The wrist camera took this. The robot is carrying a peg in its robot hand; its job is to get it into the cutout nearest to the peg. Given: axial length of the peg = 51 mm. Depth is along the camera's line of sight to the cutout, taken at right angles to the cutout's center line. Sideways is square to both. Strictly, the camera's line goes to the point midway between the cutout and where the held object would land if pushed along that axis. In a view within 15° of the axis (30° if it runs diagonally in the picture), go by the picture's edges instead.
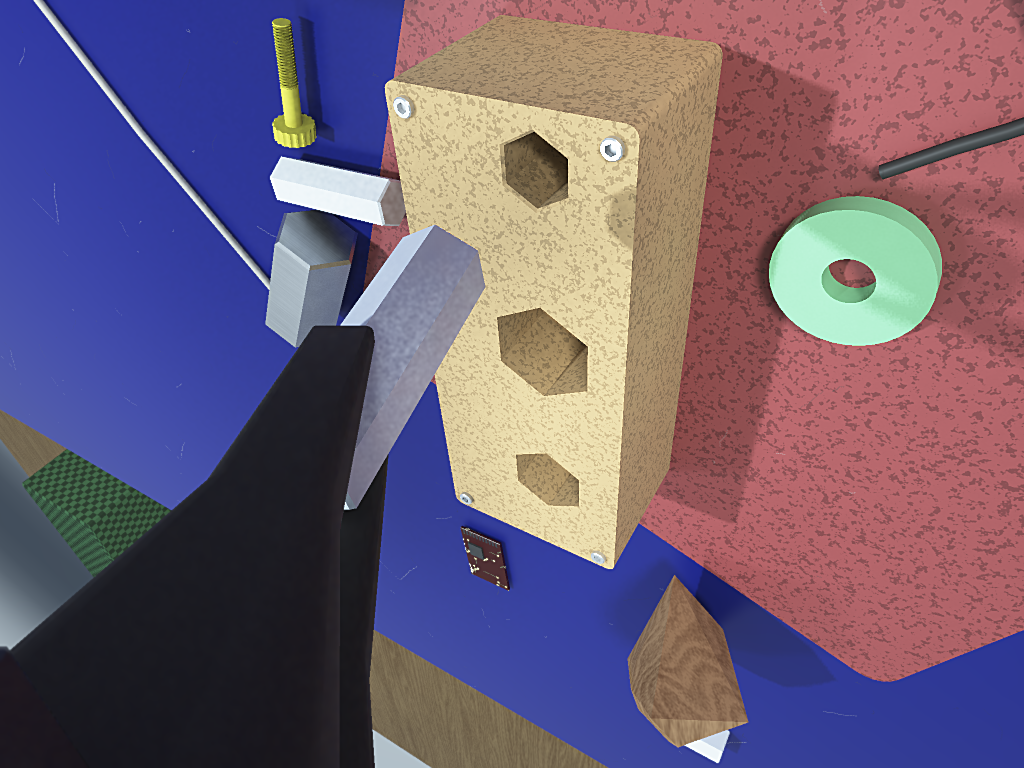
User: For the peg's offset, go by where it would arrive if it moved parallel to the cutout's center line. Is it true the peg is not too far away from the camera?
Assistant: Yes

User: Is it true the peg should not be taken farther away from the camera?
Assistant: No

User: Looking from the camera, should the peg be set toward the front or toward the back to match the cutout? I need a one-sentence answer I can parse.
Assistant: It should be set toward the back.

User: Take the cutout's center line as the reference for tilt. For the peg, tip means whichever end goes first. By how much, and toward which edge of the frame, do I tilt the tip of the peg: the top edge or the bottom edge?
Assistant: 11.5° toward the bottom edge

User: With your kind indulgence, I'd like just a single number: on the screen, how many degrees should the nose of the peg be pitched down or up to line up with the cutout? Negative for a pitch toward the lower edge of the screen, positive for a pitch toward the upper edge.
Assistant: -11.5°

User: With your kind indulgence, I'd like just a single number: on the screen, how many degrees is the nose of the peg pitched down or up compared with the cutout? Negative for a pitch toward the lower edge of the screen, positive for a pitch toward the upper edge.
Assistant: +11.5°
